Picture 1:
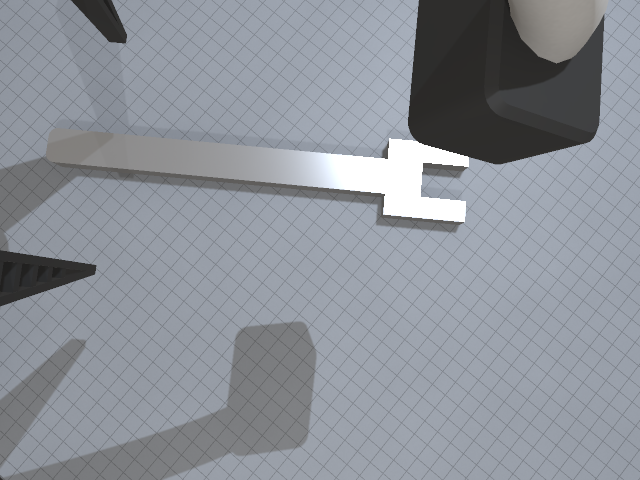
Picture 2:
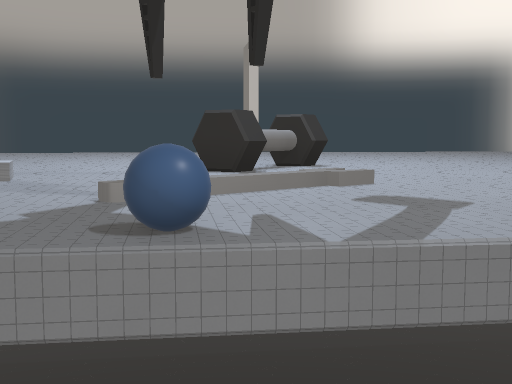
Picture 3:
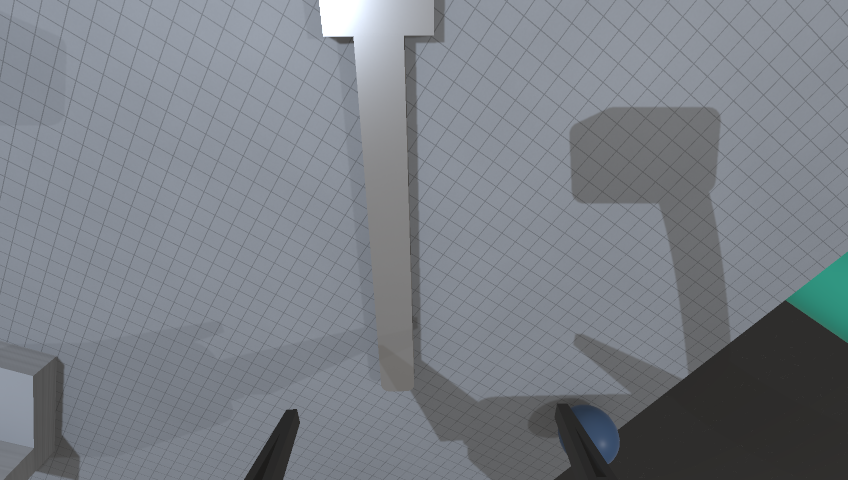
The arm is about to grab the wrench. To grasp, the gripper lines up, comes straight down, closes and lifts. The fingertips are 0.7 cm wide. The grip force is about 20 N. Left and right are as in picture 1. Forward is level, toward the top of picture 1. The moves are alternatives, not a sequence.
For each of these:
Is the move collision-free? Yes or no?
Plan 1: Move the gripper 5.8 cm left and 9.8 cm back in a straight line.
Yes
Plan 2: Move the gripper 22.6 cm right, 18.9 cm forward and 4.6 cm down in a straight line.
No
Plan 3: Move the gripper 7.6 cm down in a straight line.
No
